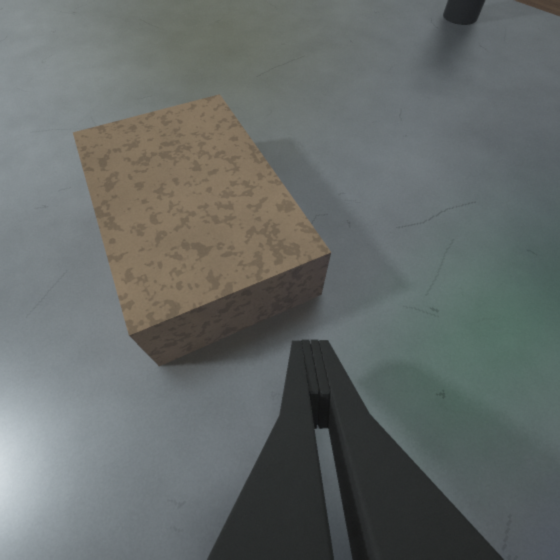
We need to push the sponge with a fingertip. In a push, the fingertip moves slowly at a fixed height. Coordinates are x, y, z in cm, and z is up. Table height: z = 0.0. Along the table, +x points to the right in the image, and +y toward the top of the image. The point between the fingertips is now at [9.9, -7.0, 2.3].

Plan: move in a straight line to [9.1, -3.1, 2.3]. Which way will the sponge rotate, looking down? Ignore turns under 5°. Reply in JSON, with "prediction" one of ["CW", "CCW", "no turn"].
{"prediction": "CCW"}

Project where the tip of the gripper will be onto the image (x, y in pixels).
[284, 251]
